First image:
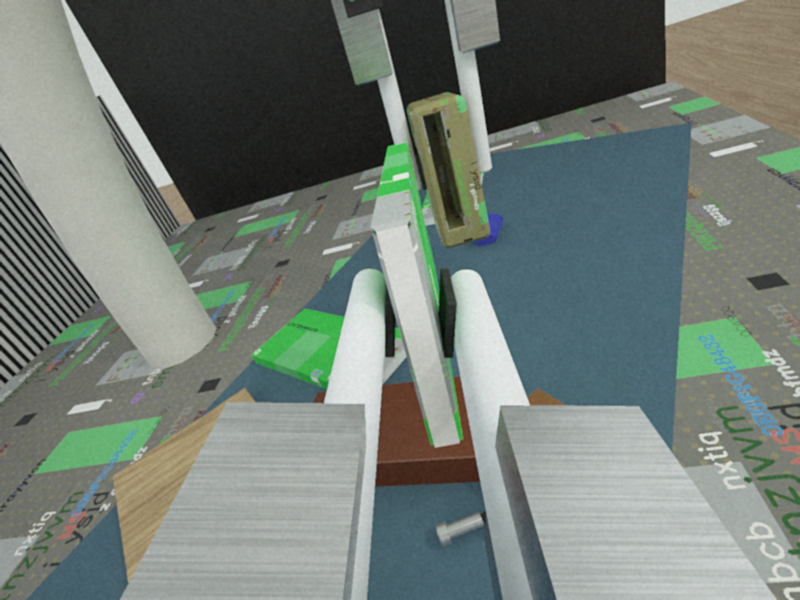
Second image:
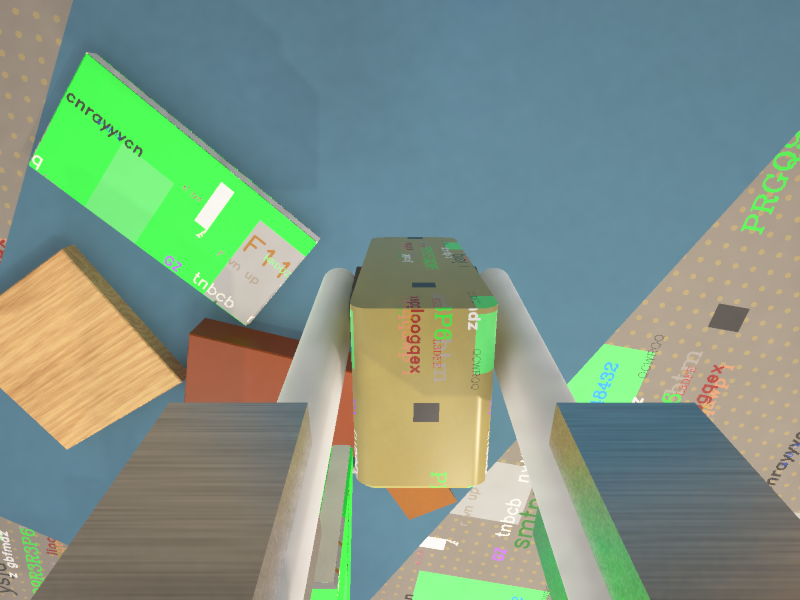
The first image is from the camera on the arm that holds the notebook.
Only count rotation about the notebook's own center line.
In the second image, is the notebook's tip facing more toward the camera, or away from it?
toward

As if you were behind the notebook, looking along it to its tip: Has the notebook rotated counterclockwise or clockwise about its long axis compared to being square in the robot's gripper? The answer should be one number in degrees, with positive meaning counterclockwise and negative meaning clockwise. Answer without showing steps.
14

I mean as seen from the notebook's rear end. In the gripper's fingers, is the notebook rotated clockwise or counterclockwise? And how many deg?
counterclockwise, 14°

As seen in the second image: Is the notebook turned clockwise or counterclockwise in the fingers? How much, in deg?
clockwise, 14°
